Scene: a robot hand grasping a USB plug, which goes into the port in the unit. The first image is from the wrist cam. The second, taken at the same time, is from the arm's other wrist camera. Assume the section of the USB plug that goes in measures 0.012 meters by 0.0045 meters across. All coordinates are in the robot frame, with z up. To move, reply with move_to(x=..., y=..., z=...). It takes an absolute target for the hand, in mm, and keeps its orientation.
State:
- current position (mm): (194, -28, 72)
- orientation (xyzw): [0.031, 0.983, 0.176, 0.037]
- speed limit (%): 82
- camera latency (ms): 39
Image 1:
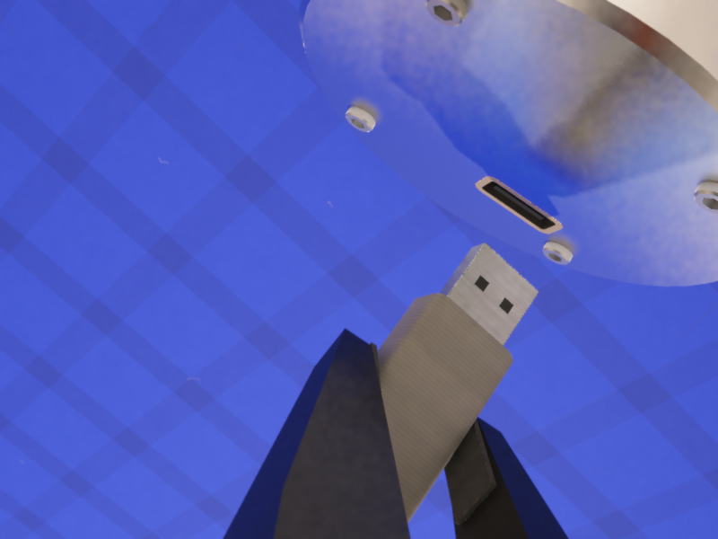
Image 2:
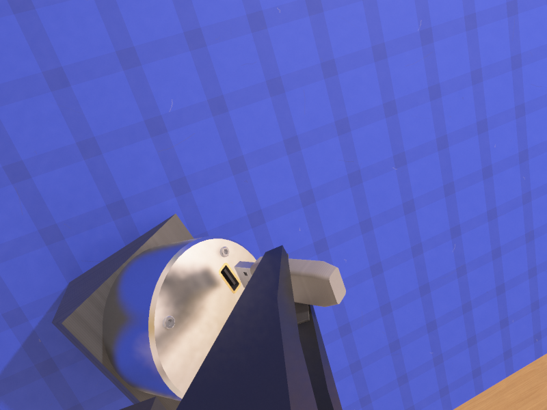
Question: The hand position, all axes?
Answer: (194, -28, 72)
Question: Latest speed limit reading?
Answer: 82%
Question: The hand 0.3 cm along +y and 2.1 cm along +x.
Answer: move_to(x=215, y=-25, z=72)
